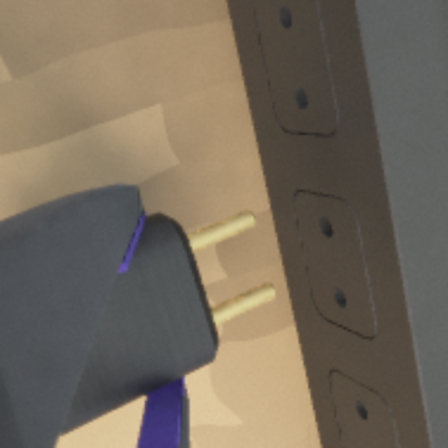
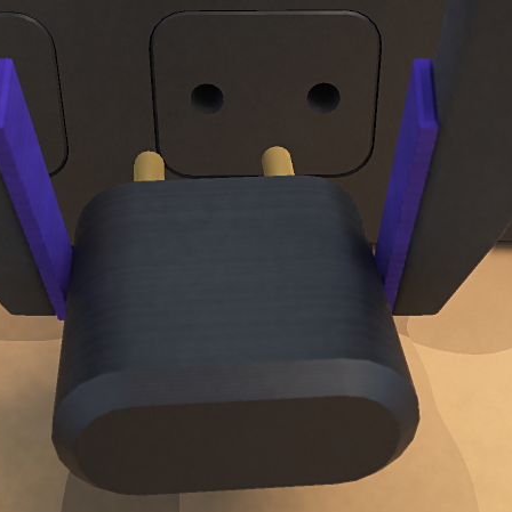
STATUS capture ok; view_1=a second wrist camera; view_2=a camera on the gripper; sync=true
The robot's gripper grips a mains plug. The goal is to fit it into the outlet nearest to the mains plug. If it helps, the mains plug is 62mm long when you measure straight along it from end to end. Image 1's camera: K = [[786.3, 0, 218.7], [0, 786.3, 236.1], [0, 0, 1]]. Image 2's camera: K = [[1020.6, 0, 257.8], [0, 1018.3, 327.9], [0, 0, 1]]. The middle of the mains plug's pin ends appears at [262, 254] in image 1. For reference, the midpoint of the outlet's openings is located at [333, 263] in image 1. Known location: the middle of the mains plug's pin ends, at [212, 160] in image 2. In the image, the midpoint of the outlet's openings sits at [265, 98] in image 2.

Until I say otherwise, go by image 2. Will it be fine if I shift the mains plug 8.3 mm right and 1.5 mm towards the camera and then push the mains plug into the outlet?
Not yet. Swing the mains plug's back end 4° left, pivoting on its tip. Then make that move, and guide it straight in.

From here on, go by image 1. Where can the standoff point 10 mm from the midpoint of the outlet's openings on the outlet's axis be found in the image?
[299, 276]

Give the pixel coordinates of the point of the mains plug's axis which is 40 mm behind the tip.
[111, 321]

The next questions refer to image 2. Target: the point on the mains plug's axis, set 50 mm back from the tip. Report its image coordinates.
[232, 372]

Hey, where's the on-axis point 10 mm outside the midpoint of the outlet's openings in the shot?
[266, 126]

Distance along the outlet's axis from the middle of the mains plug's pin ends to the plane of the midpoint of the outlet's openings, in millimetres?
17.9 mm

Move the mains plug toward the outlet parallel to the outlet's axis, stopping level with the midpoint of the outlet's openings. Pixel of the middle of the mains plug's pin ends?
[214, 107]

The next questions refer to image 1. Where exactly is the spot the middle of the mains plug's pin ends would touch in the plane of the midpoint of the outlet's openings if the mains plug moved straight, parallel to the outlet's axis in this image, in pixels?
[323, 231]

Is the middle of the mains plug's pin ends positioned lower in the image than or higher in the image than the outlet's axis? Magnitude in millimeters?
higher, 8.3 mm

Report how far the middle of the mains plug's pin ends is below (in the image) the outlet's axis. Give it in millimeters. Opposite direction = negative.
-8.3
